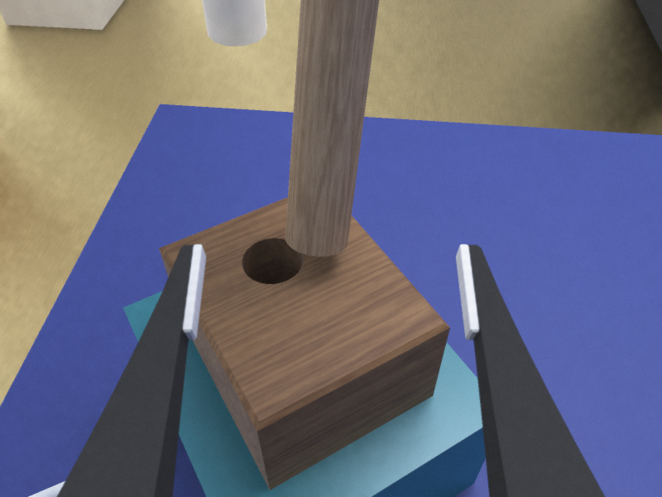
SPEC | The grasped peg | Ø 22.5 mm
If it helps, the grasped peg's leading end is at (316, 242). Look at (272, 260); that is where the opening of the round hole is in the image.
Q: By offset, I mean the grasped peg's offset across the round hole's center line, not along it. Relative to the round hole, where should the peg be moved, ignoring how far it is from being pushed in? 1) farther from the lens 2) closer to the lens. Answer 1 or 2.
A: 1
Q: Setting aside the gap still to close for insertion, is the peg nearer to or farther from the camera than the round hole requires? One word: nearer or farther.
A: nearer
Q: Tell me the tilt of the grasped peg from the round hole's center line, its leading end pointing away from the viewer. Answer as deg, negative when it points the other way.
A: -16
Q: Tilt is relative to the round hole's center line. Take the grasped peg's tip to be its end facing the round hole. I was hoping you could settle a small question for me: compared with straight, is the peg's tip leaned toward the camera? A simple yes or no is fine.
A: Yes
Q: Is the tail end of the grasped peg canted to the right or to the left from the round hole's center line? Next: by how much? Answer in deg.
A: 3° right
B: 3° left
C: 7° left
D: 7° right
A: D
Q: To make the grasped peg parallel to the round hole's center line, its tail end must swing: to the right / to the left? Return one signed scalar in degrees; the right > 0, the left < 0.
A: -7
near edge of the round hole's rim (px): (273, 284)
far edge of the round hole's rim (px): (271, 238)
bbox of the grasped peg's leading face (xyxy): [288, 227, 344, 257]
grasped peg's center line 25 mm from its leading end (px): (322, 178)
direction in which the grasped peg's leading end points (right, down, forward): [-0.10, 0.85, 0.52]
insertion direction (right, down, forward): [0.00, 0.67, 0.74]
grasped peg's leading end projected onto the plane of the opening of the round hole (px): (317, 260)
